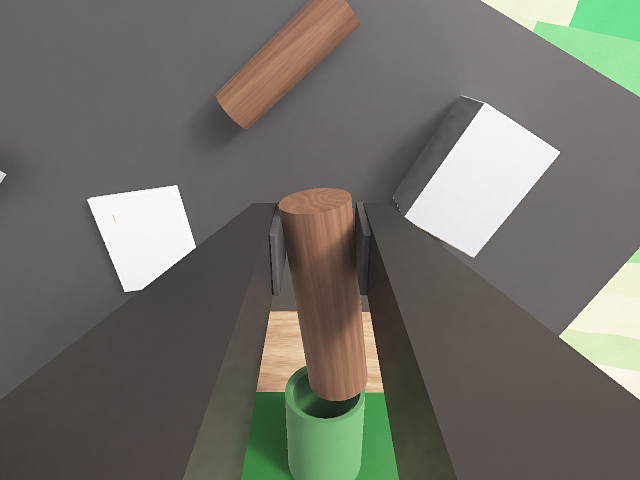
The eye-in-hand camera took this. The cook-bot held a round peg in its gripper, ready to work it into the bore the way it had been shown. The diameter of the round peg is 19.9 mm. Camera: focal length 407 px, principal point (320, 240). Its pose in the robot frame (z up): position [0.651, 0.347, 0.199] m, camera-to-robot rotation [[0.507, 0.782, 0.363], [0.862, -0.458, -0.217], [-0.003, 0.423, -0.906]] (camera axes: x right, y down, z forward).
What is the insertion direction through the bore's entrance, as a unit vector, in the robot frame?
[0.86, -0.51, 0.00]
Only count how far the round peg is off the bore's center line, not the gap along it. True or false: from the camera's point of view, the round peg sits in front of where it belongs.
False
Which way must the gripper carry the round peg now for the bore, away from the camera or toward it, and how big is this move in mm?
Toward the camera, 4 mm.
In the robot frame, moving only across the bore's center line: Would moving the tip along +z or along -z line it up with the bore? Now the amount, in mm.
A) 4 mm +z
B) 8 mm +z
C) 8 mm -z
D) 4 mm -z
A
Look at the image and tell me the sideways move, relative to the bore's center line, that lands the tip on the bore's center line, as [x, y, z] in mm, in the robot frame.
[-2.3, -3.9, 4.0]
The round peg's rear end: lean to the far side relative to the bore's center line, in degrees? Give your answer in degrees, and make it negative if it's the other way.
-0.6
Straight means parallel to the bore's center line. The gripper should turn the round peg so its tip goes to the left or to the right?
So the tip goes to the left.
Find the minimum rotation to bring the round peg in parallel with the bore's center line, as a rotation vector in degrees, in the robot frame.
[0, 0, -7]
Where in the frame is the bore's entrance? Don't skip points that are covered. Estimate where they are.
(325, 389)
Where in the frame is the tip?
(338, 378)
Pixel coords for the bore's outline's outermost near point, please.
(324, 415)
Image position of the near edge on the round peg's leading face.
(338, 401)
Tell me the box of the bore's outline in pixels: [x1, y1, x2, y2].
[292, 367, 357, 415]
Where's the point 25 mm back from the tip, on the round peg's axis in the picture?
(330, 318)
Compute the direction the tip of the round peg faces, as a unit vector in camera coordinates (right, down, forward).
[0.12, 0.90, 0.43]
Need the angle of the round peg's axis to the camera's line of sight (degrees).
45.9
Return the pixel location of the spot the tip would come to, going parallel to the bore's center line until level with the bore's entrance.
(338, 381)
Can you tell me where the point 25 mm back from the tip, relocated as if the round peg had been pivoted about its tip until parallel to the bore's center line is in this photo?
(339, 317)
